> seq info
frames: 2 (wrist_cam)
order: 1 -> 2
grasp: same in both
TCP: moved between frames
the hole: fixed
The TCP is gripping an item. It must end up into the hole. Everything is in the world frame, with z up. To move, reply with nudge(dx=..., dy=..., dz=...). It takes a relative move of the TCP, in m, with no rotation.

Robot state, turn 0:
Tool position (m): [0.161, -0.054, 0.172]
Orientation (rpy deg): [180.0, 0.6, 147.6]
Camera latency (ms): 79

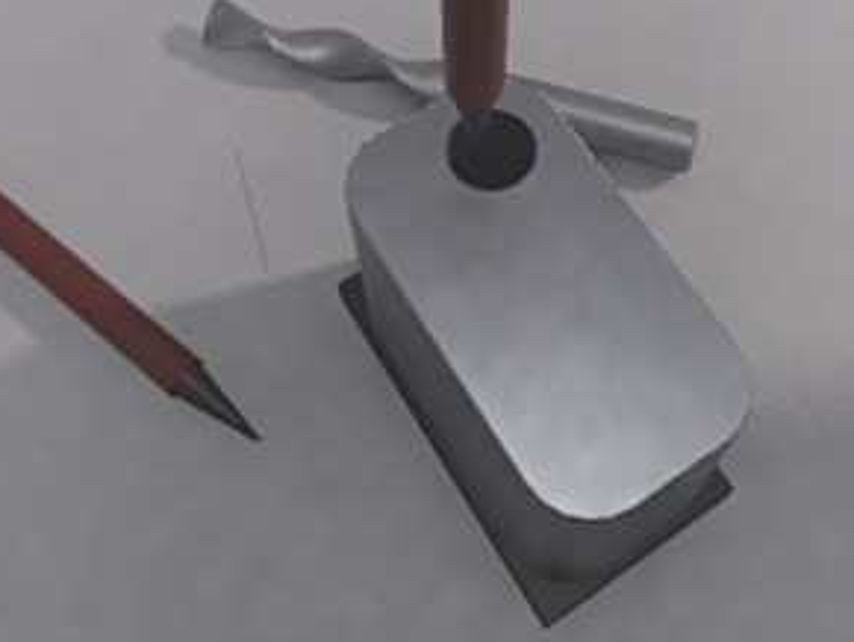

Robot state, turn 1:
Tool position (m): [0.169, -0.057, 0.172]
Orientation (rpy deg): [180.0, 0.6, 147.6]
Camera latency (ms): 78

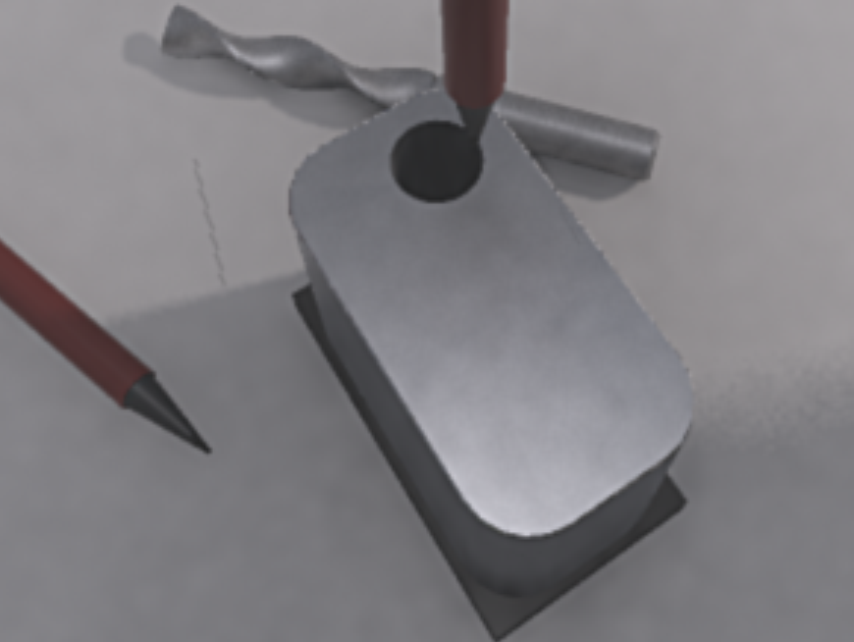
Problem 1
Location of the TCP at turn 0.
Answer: [0.161, -0.054, 0.172]
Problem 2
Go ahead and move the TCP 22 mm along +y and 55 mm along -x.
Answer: nudge(dx=-0.055, dy=0.022, dz=0.000)
